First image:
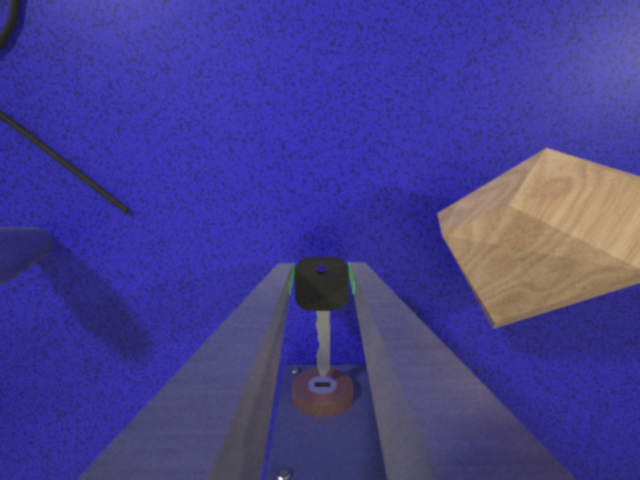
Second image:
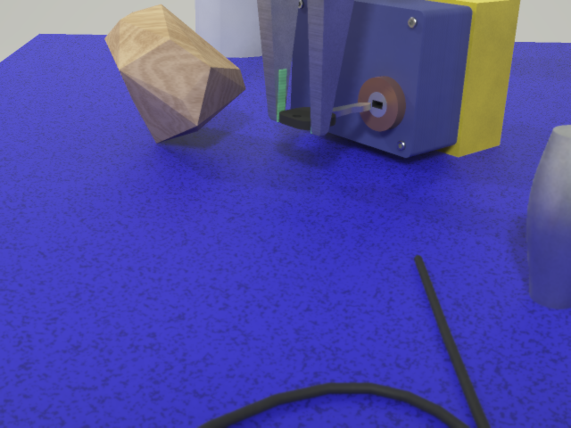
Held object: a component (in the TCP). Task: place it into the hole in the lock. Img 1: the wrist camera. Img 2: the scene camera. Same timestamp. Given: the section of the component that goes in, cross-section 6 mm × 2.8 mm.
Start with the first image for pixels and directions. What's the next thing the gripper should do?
It's lined up and straight, so push it straight in.
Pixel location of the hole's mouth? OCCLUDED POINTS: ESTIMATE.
(322, 384)
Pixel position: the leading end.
(322, 373)
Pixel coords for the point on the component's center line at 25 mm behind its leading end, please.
(322, 318)
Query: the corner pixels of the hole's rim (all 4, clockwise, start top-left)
(314, 382), (330, 382), (330, 387), (314, 387)
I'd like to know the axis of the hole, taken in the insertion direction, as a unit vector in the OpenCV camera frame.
[0.01, 0.97, 0.23]
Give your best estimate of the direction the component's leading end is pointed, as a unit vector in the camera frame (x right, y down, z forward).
[0.01, 0.97, 0.23]
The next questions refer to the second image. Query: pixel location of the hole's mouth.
(377, 104)
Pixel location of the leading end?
(369, 105)
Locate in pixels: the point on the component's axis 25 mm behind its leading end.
(331, 113)
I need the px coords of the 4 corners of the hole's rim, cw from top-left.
(372, 99), (382, 102), (382, 109), (371, 106)
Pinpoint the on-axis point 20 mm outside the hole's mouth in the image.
(347, 110)
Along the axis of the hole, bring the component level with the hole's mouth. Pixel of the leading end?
(377, 104)
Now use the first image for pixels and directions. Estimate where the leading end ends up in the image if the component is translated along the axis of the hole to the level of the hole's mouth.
(323, 384)
